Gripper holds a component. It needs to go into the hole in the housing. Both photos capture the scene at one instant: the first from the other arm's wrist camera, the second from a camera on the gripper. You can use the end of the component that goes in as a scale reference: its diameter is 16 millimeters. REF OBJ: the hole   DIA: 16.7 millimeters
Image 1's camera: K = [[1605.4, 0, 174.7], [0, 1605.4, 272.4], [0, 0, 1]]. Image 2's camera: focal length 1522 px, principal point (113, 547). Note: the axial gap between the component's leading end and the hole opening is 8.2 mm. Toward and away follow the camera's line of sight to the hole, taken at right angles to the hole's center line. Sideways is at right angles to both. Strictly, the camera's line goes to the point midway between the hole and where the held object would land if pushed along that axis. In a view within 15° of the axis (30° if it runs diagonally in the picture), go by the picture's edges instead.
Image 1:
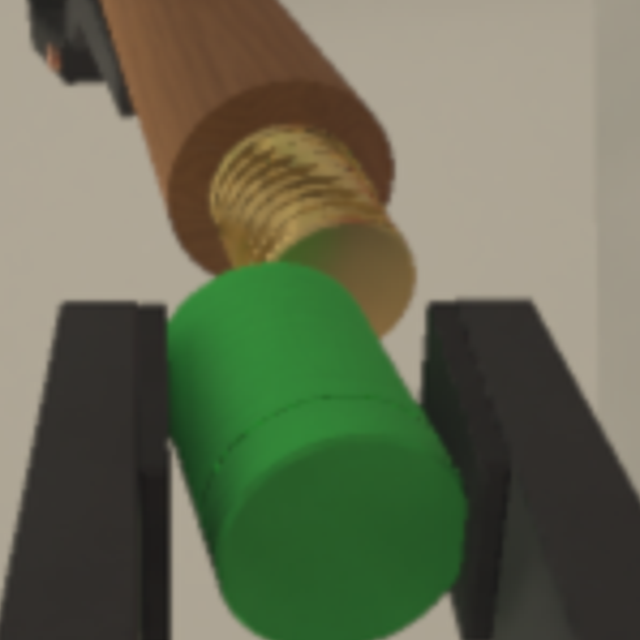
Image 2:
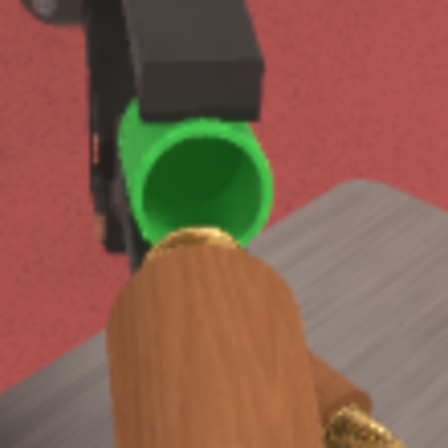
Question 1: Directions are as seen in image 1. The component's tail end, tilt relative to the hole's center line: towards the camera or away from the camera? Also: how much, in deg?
Towards, 3.5 deg
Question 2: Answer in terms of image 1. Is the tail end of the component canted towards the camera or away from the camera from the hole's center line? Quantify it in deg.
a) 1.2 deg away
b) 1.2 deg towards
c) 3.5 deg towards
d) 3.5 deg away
c
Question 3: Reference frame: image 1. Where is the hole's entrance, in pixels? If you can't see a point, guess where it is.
(261, 359)
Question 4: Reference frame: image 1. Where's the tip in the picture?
(338, 292)
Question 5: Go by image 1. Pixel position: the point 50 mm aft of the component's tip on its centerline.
(220, 76)
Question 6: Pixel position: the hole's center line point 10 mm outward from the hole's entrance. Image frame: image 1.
(237, 306)
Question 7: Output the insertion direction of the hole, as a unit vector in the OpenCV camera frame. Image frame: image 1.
[0.18, 0.45, -0.87]
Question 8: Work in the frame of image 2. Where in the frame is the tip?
(196, 281)
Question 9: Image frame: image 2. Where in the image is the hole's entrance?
(202, 196)
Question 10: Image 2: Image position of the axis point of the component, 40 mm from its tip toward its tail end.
(213, 403)
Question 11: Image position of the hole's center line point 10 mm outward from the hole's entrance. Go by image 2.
(211, 219)
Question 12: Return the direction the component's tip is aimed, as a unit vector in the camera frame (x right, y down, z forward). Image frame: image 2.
[0.00, -0.50, 0.87]
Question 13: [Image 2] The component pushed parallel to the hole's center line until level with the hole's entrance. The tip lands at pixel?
(189, 260)
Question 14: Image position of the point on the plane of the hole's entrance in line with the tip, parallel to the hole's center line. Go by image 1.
(362, 335)
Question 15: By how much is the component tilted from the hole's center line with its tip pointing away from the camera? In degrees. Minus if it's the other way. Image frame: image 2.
2.0
